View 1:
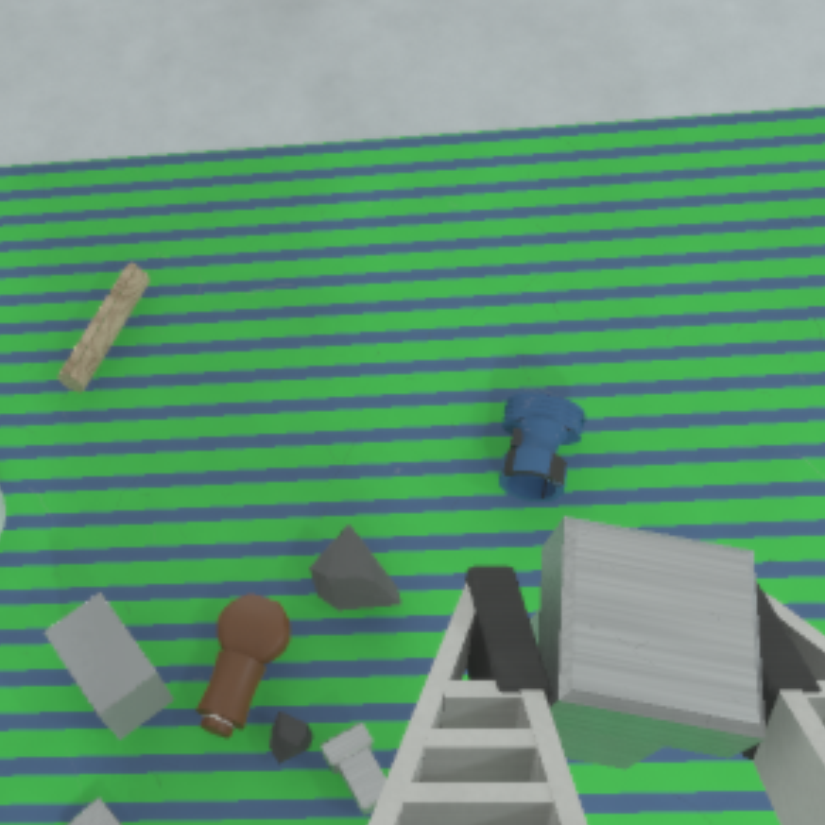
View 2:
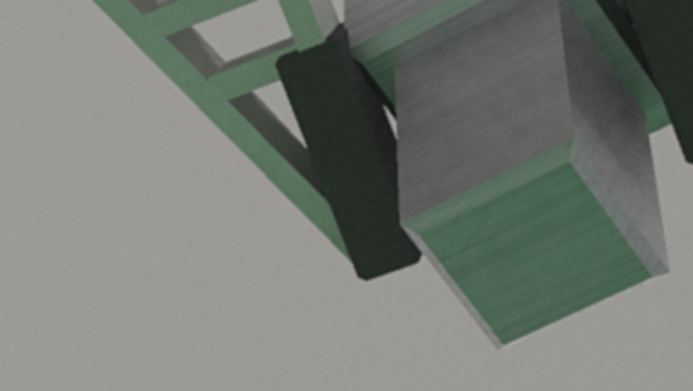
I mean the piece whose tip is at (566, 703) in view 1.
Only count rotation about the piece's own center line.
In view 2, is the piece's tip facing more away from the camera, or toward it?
Toward

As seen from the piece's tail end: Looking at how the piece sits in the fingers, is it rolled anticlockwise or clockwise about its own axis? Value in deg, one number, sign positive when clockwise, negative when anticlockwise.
10

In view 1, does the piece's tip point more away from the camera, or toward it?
Away
